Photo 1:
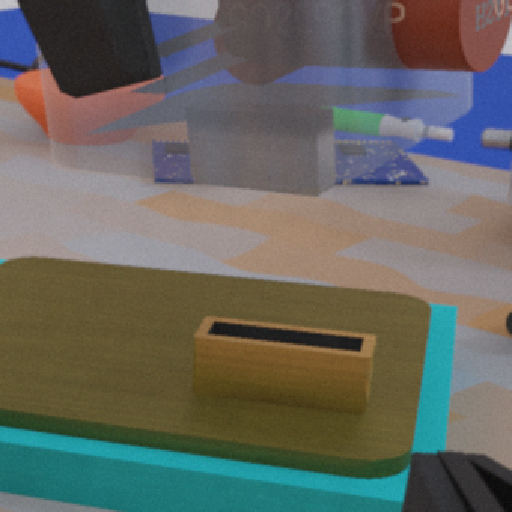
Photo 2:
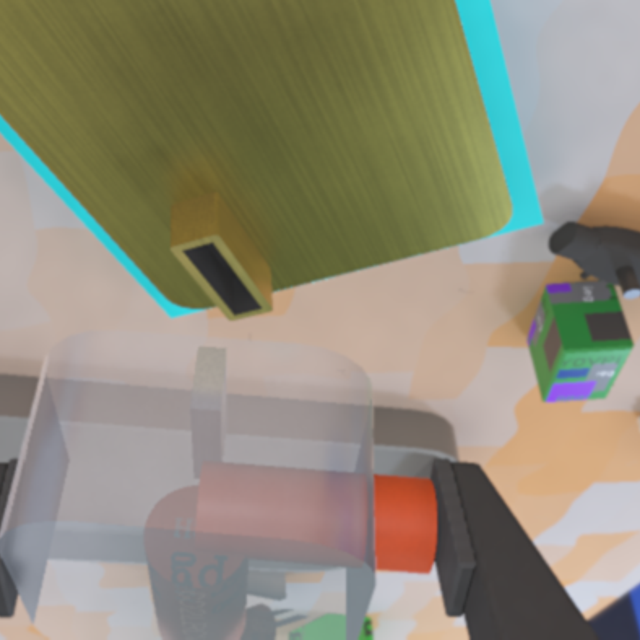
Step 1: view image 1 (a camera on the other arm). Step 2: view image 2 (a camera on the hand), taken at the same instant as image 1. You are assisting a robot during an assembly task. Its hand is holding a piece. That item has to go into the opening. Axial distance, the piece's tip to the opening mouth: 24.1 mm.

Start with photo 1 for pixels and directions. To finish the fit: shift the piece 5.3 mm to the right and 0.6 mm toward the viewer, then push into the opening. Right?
No. Tilt the piece's back end 7° to the right and 3° away from the viewer, pivoting on its tip. Turn it 23° anticlockwise, as seen from its back end. Then make that move, and push it straight in.
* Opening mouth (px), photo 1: [285, 336]
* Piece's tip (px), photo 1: [261, 185]
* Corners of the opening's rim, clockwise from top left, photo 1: [214, 320], [364, 337], [360, 352], [206, 334]
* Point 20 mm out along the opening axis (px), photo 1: [294, 214]
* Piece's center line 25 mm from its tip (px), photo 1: [250, 16]
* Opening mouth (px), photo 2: [224, 281]
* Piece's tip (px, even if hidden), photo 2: [213, 383]
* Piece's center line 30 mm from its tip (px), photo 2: [194, 557]
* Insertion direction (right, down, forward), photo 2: [-0.02, -0.81, 0.59]
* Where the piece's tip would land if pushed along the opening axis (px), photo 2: [211, 266]
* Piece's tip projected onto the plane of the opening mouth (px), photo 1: [251, 332]
